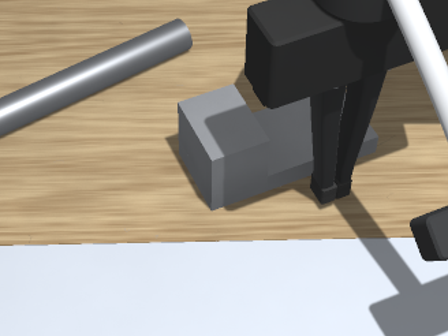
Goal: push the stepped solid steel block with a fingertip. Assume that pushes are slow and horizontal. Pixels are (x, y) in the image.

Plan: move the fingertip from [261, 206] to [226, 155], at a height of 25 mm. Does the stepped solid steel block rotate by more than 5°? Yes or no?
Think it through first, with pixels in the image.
In the image, it goes mostly up.
The center of mass is at [254, 142]. Projected to the push's height, it's at [255, 137].
The push's line passes left of the center of mass.
Pushing up, left of the center of mass, turns it clockwise.
Answer: Yes
